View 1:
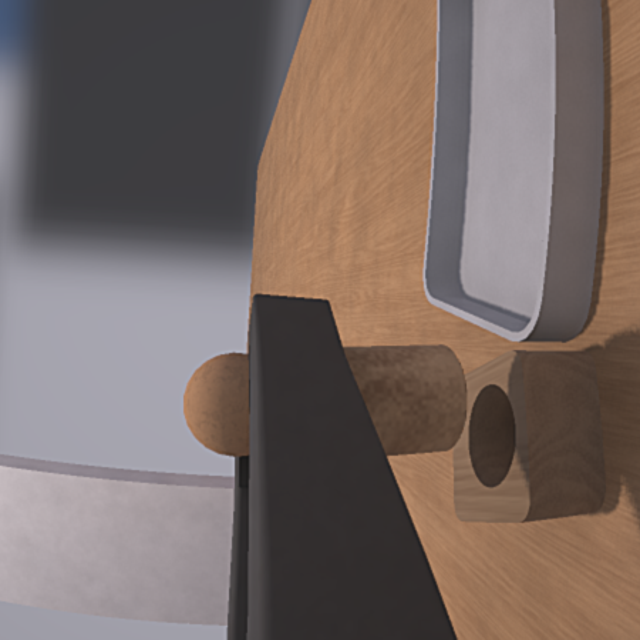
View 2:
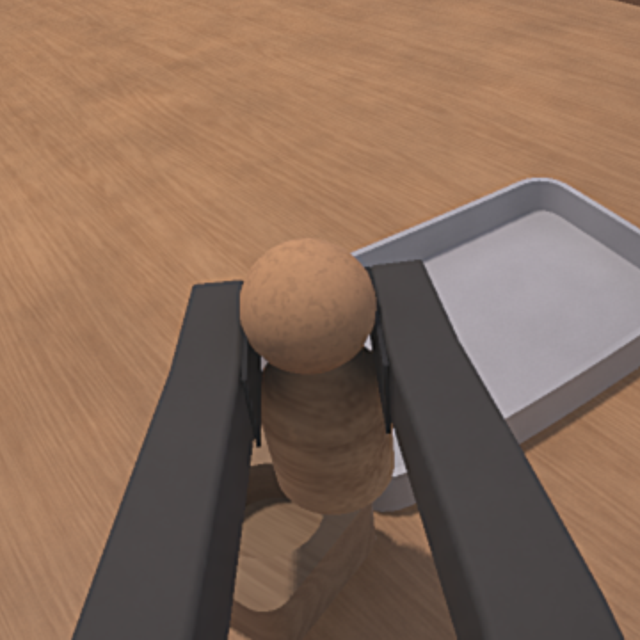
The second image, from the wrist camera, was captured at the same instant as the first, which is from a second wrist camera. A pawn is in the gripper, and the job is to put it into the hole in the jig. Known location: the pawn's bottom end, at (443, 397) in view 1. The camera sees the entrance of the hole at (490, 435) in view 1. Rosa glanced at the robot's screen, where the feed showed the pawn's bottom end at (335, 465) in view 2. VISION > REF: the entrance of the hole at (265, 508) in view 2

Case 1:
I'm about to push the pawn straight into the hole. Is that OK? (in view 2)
No. Swing the pawn's tail end 4° away from the camera, pivoting on its leading end. Shift the pawn 17 mm left and 7 mm away from the camera. Then push it straight in.
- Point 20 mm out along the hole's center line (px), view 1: (422, 437)
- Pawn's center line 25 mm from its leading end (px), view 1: (341, 402)
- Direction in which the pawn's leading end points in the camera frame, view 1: [0.99, 0.03, 0.14]
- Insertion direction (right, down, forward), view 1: [0.99, 0.07, 0.08]
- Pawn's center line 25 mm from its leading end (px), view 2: (322, 394)
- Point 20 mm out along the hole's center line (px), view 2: (250, 459)
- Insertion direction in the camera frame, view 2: [0.13, 0.87, 0.48]
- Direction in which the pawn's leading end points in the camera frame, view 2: [0.14, 0.83, 0.54]
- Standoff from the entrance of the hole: 21 mm
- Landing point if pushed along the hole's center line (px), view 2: (343, 517)
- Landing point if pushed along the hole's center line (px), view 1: (520, 397)
